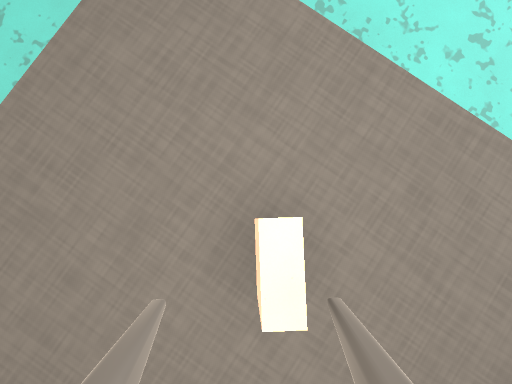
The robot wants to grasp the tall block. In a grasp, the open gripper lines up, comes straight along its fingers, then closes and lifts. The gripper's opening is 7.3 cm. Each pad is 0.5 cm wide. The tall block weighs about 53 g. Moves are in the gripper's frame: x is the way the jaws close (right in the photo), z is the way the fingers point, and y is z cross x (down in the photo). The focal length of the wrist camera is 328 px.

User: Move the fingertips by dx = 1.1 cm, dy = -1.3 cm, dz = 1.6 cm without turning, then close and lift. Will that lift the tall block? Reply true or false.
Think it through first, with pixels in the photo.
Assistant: Open fingertips: (194, 260) and (343, 259)
Their height above the table: 4.4 cm
Way in: clear.
The fingers overlap it by 2.7 cm from their tips.
Width at the pads: 1.9 cm
Once gripped, the pads press on it head-on.
Weight: about 53 g
Center of mass: (275, 262)
The pads can hold that.
Answer: true

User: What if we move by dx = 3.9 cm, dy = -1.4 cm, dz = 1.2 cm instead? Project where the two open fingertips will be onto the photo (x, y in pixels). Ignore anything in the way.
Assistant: (253, 261) and (403, 260)

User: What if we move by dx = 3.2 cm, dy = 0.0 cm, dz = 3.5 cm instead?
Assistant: (239, 265) and (369, 264)

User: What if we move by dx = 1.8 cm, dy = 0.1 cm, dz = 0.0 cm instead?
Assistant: (205, 303) and (365, 302)

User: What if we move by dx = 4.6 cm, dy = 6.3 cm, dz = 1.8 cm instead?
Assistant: (264, 381) and (393, 379)

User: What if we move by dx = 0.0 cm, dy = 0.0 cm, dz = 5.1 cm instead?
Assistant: (186, 253) and (307, 252)

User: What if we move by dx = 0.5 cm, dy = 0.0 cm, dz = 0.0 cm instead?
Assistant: (177, 303) and (338, 302)

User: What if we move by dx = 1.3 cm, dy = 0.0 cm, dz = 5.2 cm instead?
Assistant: (208, 252) and (329, 251)

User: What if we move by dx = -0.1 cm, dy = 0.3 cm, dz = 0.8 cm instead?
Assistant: (169, 298) and (321, 296)
